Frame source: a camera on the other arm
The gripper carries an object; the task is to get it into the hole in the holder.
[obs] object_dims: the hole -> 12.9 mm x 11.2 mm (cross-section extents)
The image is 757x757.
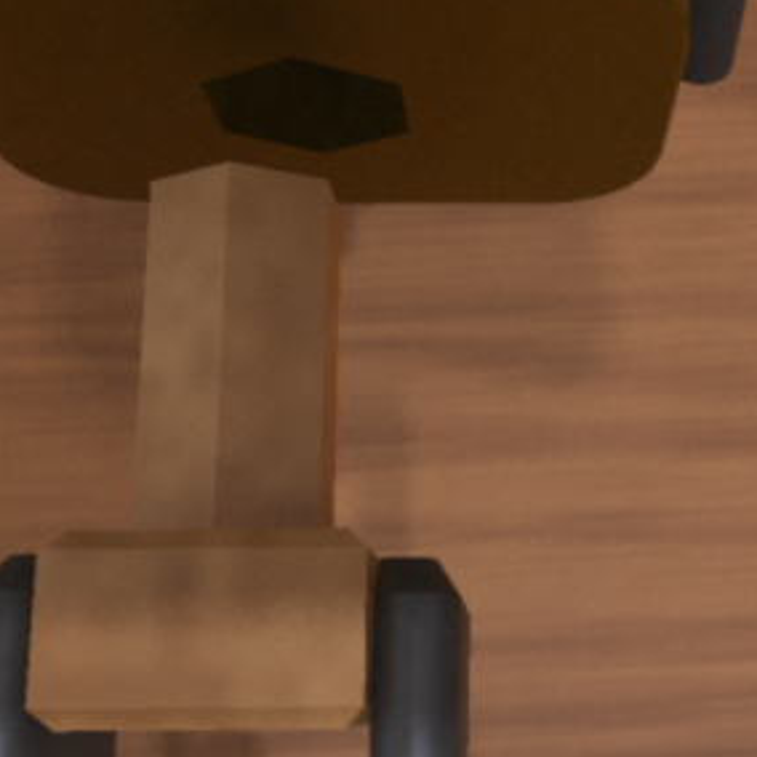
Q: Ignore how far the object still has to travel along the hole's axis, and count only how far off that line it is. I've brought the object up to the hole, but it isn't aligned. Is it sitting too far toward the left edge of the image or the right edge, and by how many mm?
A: The left edge, 3.1 mm
